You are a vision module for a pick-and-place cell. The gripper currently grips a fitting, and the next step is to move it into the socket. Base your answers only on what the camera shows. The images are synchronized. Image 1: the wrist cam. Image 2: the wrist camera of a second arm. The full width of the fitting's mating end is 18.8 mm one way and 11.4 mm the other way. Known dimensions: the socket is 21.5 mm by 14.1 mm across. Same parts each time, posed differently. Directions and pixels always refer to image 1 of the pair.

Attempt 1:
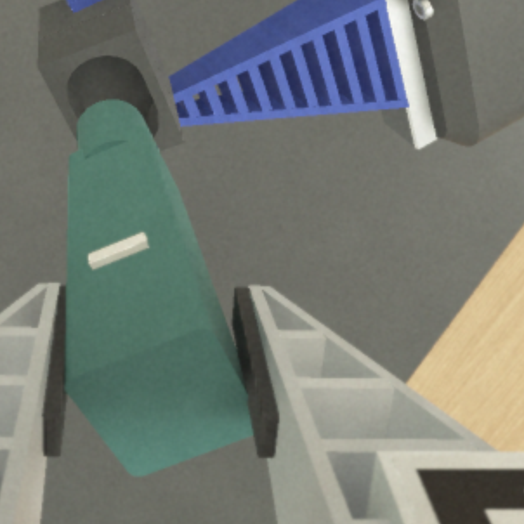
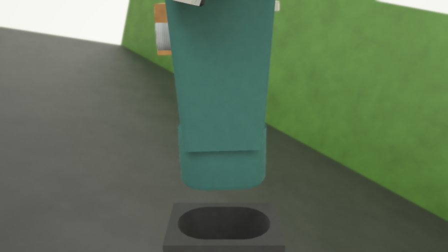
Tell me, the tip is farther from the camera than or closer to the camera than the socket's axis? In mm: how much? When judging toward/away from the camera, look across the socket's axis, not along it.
farther, 0.1 mm
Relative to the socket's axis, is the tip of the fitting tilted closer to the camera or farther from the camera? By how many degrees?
0°
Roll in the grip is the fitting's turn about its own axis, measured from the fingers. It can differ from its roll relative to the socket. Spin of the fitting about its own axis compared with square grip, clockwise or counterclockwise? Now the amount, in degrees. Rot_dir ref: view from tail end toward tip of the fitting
counterclockwise, 24°
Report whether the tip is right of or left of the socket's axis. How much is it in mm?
right, 0.1 mm
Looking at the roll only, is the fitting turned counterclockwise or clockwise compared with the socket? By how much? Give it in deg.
counterclockwise, 2°
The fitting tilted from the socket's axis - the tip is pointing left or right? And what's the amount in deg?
left, 2°
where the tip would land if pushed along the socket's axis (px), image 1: (114,107)

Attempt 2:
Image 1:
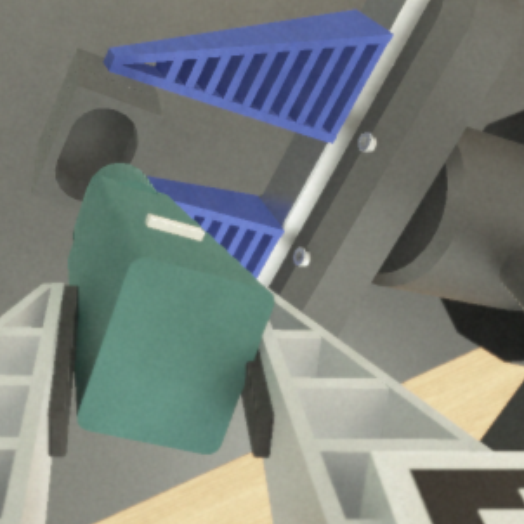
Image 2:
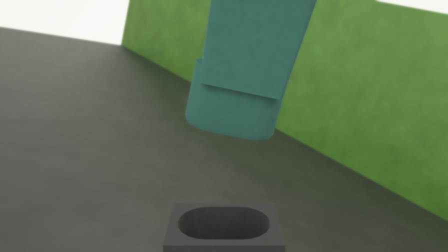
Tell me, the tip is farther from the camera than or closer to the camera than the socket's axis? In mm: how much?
closer, 0.1 mm
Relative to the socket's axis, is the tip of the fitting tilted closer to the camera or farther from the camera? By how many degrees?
farther, 11°
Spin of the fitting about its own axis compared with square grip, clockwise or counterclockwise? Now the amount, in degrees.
clockwise, 18°
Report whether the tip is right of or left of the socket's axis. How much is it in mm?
right, 2.0 mm
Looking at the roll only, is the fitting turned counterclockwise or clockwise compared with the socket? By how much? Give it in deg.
counterclockwise, 3°
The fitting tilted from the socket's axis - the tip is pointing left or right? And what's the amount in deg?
left, 6°
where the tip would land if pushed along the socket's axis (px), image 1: (106,154)

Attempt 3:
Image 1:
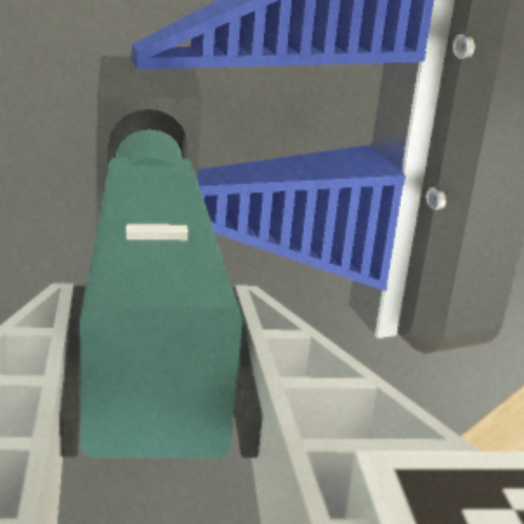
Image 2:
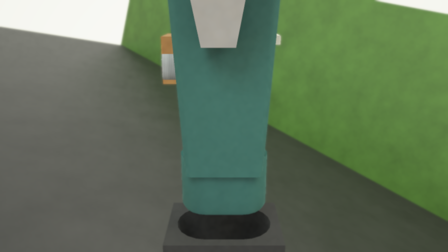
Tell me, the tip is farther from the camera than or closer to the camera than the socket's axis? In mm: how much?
0.0 mm
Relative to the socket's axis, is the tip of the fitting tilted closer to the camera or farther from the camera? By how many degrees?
0°
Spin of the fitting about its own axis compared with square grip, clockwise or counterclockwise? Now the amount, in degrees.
0°
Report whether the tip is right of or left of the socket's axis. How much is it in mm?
0.0 mm
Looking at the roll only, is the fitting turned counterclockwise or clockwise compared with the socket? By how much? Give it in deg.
0°
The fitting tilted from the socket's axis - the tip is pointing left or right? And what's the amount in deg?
0°
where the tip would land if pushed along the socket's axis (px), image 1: (147,165)

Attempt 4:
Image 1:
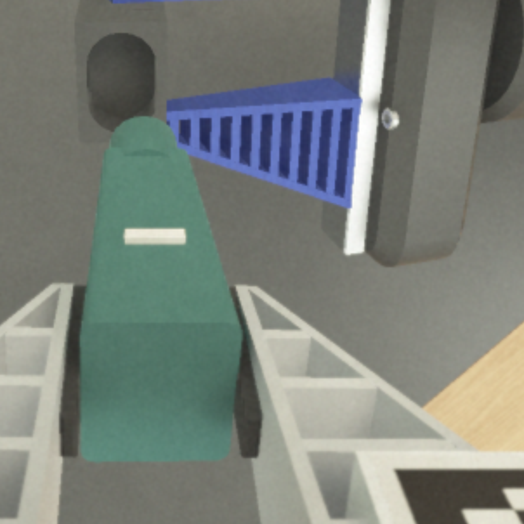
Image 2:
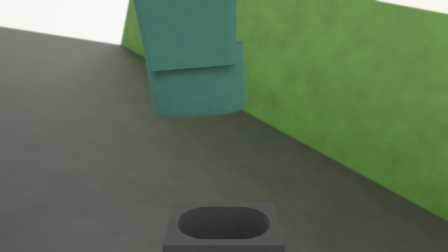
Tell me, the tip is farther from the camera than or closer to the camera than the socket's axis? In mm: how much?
farther, 4.6 mm
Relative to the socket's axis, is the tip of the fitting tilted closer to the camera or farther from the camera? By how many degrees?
closer, 5°
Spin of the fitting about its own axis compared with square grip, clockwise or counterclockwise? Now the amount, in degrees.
0°
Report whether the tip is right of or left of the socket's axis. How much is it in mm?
right, 3.7 mm
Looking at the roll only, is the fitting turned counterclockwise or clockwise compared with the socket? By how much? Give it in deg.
clockwise, 2°
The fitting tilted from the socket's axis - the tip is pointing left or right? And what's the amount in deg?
left, 1°
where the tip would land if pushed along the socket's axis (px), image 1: (140,105)

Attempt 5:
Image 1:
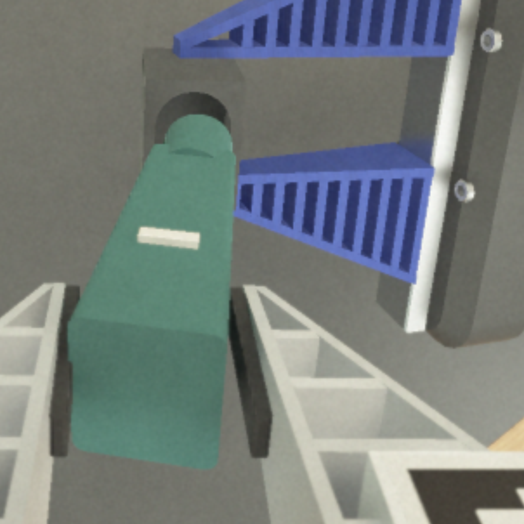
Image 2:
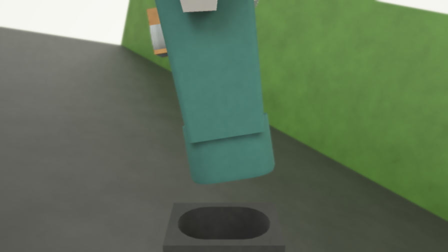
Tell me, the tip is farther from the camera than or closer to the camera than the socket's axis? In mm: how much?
closer, 2.0 mm
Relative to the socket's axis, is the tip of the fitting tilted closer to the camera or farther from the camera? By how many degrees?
closer, 6°
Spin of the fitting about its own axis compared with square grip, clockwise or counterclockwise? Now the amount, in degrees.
counterclockwise, 1°
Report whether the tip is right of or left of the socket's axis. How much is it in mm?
right, 0.5 mm
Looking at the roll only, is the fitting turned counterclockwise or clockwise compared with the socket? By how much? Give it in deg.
0°
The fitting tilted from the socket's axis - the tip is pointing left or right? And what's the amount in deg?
right, 13°
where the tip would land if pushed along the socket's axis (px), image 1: (192,136)
